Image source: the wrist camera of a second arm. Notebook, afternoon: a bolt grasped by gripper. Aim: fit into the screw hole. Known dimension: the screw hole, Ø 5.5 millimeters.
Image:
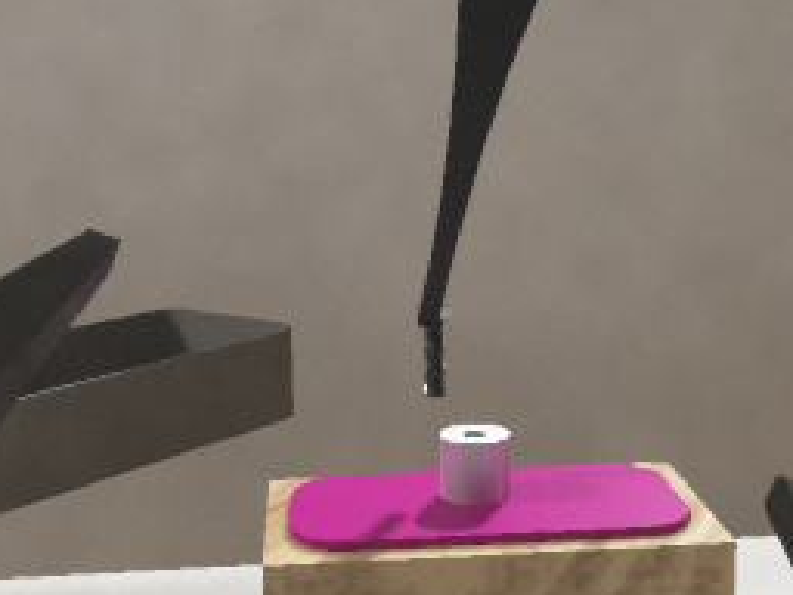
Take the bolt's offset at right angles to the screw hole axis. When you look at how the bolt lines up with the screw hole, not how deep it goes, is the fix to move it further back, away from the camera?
No

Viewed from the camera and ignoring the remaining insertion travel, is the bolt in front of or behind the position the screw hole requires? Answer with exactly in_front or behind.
behind

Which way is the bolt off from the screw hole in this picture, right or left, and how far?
Left, 9.0 mm

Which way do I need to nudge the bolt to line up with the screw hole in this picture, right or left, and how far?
Right, 9.0 mm
